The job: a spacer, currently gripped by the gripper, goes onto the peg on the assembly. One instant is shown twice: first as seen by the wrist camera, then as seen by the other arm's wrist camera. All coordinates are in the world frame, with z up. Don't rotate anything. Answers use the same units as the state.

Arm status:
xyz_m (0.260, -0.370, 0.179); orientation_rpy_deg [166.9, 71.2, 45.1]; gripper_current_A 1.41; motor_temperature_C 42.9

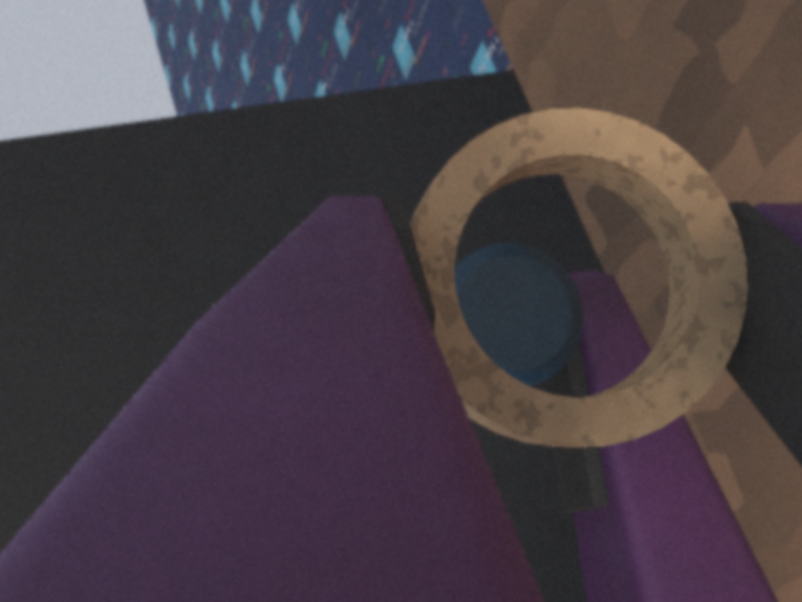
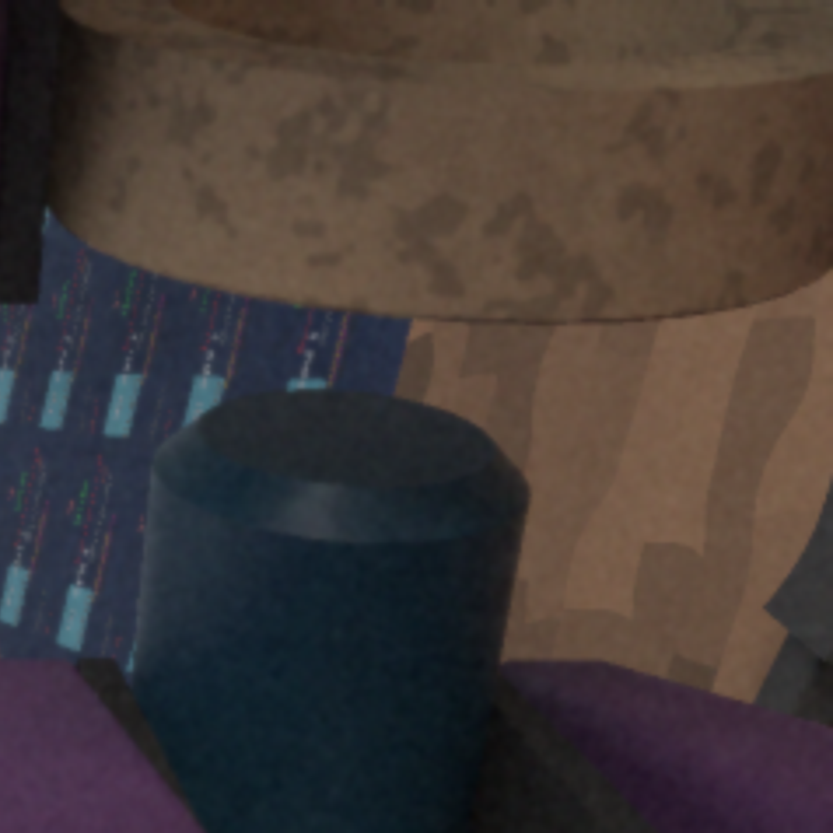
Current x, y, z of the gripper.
(0.260, -0.370, 0.179)

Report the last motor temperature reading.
42.9 C
